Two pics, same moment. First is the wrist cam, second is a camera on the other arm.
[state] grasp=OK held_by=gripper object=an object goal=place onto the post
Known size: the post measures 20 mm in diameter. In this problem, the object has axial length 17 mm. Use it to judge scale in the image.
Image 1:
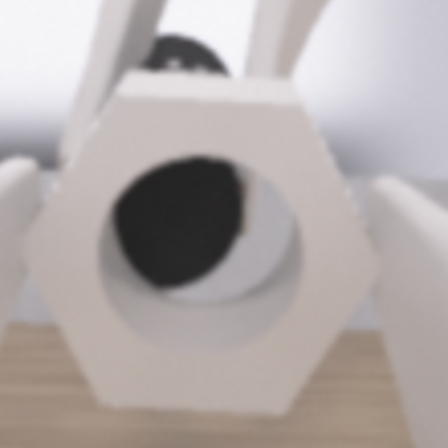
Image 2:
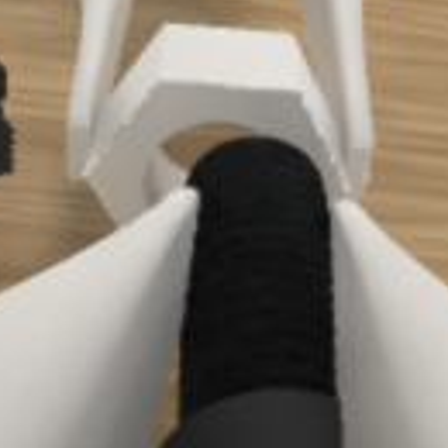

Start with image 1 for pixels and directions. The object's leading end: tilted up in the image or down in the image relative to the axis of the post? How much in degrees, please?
up, 1°
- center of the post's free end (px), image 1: (160, 210)
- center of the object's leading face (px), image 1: (202, 213)
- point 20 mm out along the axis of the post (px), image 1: (156, 258)
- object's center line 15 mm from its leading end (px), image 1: (200, 251)
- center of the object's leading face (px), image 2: (218, 186)
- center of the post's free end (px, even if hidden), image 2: (253, 191)
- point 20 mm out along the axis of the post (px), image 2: (247, 115)
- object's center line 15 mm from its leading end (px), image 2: (219, 129)
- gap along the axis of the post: 0.7 mm
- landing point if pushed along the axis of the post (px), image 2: (218, 189)
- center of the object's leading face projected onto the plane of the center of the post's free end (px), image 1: (202, 212)
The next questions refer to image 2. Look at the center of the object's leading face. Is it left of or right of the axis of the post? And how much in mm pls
left, 4.8 mm
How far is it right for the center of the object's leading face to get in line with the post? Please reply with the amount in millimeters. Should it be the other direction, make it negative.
4.8
